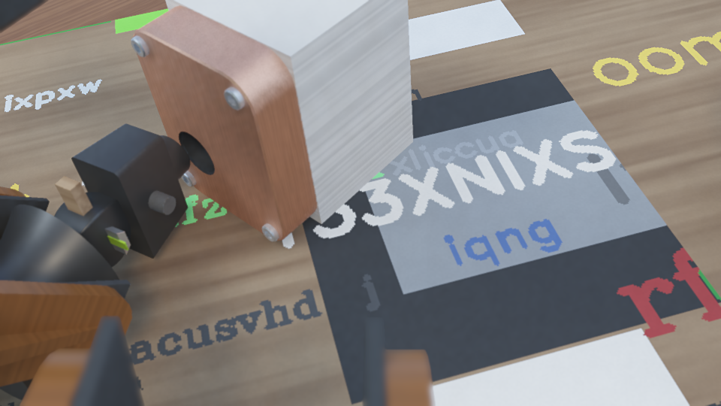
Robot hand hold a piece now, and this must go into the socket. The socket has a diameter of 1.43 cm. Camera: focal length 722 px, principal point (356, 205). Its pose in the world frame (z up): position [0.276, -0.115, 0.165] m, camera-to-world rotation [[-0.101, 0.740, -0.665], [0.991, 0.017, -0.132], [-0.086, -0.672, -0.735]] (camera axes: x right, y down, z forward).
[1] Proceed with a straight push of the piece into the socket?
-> No. Tilt the piece's tail end 8 deg toward the top of the picture and 9 deg away from the viewer, pivoting on its tip. Shift the piece 4.3 mm toward the bottom of the picture and 3.8 mm toward the viewer. Then guide it straight in.

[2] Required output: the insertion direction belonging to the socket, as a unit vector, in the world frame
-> [-0.82, 0.58, 0.00]

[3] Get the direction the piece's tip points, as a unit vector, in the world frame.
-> [-0.92, 0.39, -0.01]

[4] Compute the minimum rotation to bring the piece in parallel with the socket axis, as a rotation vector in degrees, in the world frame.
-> [0, 1, -12]

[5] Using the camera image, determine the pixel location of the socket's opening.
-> (196, 153)

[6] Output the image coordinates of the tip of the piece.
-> (172, 152)

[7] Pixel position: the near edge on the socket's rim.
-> (203, 148)

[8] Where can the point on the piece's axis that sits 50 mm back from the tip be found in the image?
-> (51, 272)

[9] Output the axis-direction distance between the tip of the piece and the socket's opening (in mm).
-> 4.3 mm

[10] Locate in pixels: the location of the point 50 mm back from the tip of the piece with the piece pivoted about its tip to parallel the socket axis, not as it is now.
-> (27, 258)

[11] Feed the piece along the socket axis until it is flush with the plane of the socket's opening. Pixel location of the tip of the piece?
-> (183, 144)

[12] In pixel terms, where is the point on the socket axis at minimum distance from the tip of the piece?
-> (185, 161)
